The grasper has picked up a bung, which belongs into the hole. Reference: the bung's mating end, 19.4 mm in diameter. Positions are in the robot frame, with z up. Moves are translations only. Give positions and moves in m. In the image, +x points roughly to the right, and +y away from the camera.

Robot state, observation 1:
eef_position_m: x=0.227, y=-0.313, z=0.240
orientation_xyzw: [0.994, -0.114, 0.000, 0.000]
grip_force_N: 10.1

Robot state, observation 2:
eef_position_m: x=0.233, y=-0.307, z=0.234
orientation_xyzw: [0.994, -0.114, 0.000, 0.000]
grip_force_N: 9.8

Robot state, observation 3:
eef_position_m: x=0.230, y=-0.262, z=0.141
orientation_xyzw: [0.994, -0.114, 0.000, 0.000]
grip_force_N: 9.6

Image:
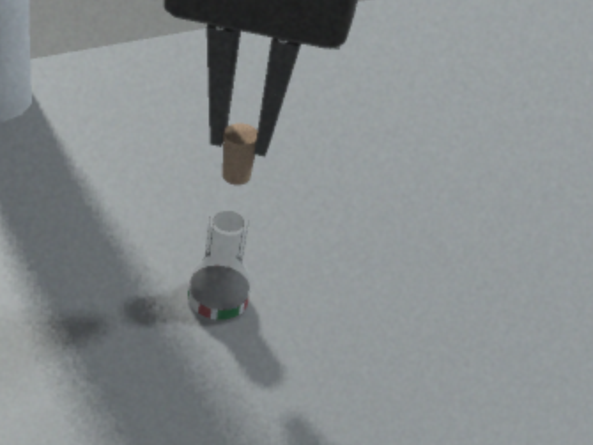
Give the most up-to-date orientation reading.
[0.994, -0.114, 0.000, 0.000]

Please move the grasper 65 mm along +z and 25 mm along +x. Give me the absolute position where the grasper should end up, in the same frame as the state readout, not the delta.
x=0.255, y=-0.262, z=0.206
